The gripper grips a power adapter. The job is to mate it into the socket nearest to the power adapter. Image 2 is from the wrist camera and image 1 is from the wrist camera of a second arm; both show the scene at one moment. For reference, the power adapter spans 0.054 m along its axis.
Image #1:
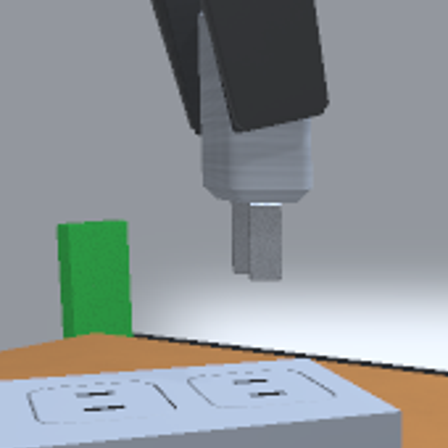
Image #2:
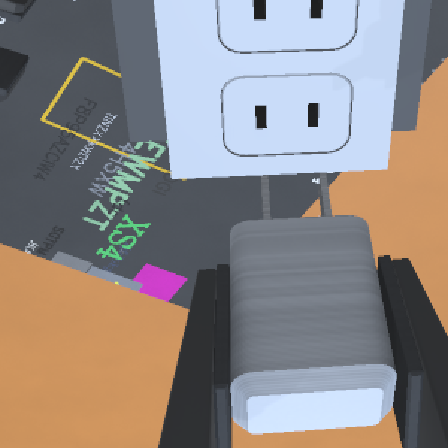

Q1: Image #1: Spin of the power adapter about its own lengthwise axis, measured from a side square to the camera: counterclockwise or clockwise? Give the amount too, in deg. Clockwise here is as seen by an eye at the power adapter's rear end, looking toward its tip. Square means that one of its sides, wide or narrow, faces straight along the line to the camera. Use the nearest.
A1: Counterclockwise, 16°
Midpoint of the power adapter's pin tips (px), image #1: (256, 277)
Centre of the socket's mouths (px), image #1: (259, 387)
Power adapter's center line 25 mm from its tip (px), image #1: (254, 151)
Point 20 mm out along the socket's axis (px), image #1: (257, 291)
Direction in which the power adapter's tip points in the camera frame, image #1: [-0.01, 0.98, 0.20]
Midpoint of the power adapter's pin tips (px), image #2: (293, 182)
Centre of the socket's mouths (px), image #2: (287, 116)
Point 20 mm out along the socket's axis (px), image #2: (292, 173)
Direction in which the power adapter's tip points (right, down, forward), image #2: [-0.09, -0.56, 0.82]
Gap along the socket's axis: 23.0 mm
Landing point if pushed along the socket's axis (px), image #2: (287, 116)
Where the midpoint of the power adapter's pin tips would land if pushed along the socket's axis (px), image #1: (259, 387)

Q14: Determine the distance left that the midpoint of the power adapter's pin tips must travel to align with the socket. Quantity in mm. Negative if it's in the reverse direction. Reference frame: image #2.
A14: 0.0
